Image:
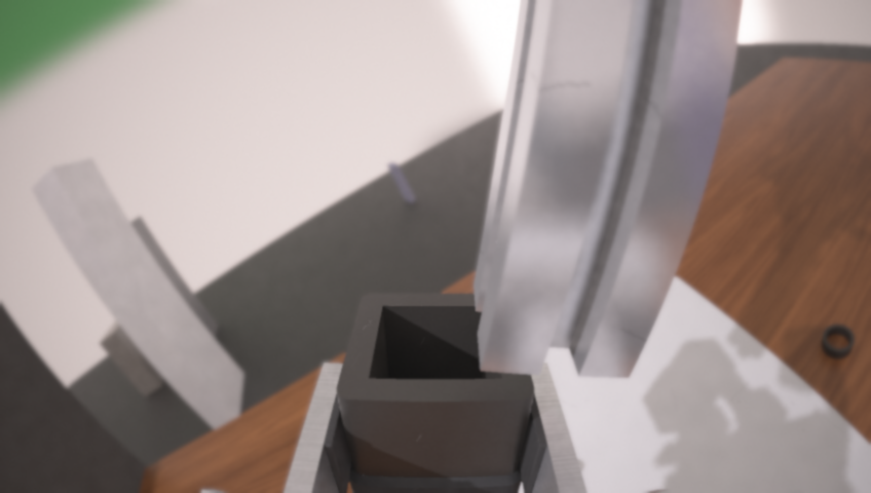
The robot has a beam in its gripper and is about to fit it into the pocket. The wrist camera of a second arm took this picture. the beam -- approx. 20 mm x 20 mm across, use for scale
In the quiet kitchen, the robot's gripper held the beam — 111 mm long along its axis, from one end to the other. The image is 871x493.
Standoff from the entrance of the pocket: 10.6 mm
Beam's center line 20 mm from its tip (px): (582, 195)
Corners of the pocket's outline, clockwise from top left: (382, 305), (488, 305), (502, 378), (368, 378)
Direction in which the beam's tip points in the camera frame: [-0.11, 0.89, 0.44]
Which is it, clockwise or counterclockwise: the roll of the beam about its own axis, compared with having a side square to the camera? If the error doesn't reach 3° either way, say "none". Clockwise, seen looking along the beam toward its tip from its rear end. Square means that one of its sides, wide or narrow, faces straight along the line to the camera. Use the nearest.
Counterclockwise
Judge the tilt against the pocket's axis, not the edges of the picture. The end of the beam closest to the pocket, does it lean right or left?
It leans left.
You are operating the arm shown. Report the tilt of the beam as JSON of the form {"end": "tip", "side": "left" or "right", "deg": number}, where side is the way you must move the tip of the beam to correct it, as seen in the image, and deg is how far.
{"end": "tip", "side": "right", "deg": 7}
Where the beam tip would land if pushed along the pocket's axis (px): (535, 381)
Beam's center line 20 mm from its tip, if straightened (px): (564, 193)
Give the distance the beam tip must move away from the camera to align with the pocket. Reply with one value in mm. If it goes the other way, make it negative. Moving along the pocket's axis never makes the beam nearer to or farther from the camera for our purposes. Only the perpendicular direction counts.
9.1
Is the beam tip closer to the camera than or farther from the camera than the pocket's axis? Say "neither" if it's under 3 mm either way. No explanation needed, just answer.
Closer
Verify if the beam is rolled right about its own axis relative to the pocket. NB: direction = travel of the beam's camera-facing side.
No
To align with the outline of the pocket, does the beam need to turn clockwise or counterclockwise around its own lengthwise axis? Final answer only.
Counterclockwise
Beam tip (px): (545, 328)
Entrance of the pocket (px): (435, 338)
